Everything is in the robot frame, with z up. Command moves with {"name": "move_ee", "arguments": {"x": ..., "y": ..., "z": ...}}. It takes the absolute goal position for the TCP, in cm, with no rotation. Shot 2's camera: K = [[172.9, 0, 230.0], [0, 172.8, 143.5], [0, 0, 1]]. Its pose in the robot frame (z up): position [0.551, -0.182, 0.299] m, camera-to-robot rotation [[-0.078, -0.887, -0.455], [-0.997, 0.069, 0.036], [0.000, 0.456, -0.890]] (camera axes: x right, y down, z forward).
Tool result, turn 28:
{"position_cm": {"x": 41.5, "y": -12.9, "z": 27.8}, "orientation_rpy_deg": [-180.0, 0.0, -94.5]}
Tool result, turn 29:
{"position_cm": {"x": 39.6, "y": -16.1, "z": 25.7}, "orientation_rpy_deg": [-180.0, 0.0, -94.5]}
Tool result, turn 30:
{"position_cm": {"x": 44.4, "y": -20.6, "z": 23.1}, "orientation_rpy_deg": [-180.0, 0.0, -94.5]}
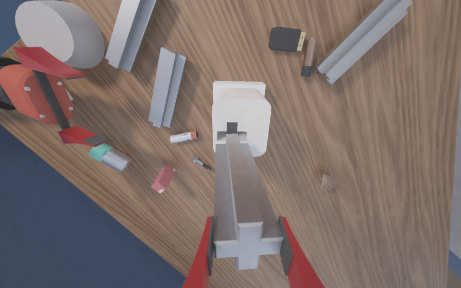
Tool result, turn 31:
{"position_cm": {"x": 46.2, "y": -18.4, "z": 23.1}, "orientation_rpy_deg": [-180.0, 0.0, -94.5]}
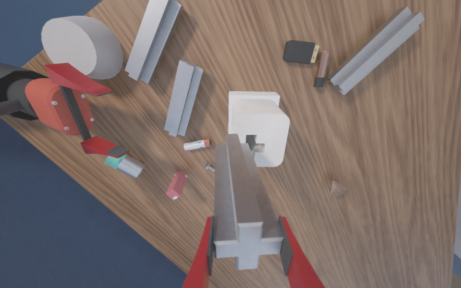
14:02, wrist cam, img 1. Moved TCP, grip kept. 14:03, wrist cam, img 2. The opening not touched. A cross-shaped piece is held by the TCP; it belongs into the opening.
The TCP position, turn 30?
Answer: {"x": 44.4, "y": -20.6, "z": 23.1}

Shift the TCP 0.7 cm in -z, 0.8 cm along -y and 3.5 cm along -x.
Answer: {"name": "move_ee", "arguments": {"x": 42.7, "y": -19.2, "z": 22.4}}
